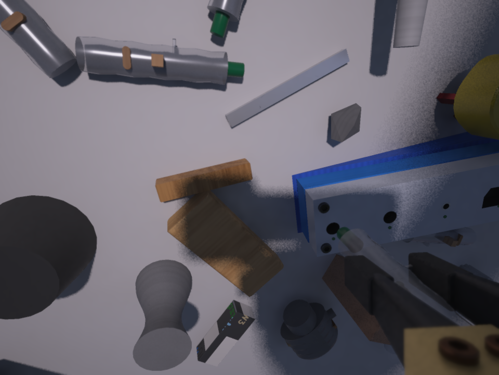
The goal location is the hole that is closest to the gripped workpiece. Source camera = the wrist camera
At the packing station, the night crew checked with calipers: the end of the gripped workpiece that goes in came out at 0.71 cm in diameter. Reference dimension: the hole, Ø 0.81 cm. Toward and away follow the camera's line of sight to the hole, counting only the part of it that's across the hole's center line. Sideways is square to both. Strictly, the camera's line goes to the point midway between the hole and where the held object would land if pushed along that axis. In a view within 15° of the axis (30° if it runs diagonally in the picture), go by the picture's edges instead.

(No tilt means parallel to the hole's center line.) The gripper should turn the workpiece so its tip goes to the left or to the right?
So the tip goes to the right.
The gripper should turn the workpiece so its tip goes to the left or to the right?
So the tip goes to the right.
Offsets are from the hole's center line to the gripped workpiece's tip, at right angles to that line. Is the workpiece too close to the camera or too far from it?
Too close
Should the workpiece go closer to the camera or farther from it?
Farther
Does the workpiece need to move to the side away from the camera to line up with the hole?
Yes
